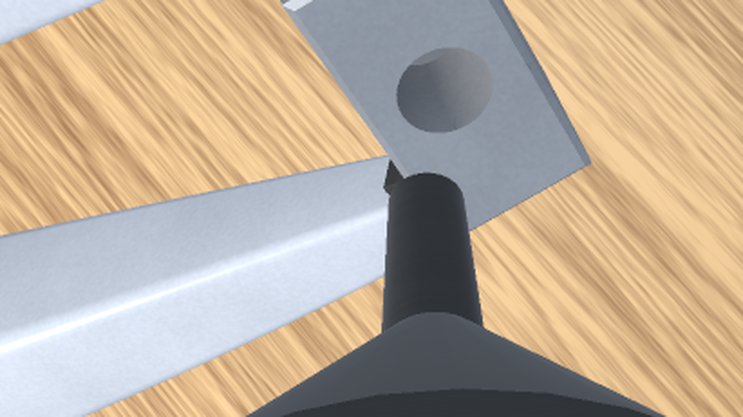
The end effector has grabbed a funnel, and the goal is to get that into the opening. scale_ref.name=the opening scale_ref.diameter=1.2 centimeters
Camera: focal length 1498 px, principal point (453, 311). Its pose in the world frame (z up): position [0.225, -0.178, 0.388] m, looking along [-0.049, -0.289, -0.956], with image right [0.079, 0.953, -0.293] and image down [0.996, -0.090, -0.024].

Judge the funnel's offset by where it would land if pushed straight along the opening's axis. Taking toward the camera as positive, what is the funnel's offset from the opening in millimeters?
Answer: 4.1 mm

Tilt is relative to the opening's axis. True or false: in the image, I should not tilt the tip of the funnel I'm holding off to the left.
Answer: False

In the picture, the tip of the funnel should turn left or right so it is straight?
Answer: left

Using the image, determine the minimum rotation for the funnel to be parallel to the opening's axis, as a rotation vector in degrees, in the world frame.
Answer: [-7, 2, 7]

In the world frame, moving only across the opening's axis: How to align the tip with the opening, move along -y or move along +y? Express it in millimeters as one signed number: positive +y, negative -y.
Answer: 6.3

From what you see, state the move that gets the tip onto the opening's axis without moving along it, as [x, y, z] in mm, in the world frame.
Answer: [0.8, 6.3, -4.6]

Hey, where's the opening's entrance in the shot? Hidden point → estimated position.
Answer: (444, 91)

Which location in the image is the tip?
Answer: (426, 203)

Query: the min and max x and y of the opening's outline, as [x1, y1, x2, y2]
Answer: [396, 47, 492, 133]

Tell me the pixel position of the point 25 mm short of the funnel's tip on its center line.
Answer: (434, 361)

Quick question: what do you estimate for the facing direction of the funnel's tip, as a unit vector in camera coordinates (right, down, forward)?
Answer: [-0.04, -0.66, 0.75]

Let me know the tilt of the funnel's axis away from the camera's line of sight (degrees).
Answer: 37 degrees

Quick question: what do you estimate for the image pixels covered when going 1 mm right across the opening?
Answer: 8.2

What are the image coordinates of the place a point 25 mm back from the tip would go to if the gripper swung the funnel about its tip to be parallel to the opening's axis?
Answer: (481, 355)
